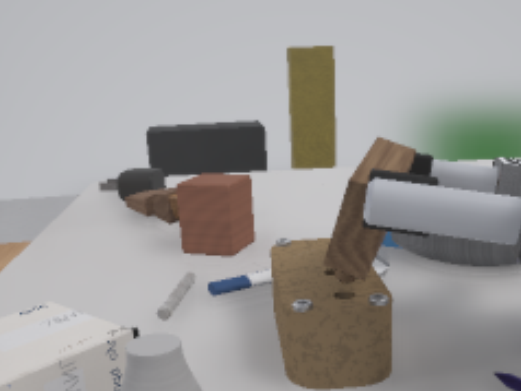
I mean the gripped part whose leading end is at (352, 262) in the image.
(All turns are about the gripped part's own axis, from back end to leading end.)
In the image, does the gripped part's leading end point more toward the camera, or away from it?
away

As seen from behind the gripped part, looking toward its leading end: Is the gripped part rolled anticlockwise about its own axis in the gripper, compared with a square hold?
no
